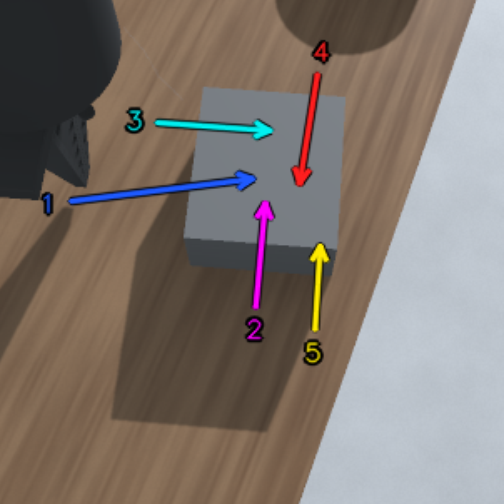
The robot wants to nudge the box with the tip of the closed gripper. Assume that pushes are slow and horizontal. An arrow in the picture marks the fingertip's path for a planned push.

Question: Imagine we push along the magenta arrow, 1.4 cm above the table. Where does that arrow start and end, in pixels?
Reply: From (255, 306) to (265, 203)

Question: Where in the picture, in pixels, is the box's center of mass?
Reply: (267, 181)

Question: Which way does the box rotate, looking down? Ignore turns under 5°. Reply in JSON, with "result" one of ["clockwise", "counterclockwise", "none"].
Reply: {"result": "none"}
